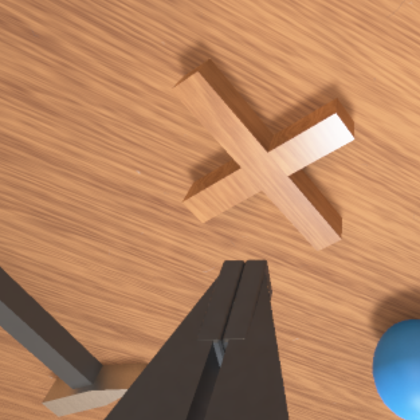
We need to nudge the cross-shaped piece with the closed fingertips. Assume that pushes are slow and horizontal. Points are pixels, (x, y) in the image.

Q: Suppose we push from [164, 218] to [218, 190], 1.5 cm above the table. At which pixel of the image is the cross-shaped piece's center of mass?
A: [267, 162]

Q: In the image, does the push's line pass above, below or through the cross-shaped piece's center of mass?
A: Through it

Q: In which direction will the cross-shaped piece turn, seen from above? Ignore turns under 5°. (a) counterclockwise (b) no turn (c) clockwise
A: b
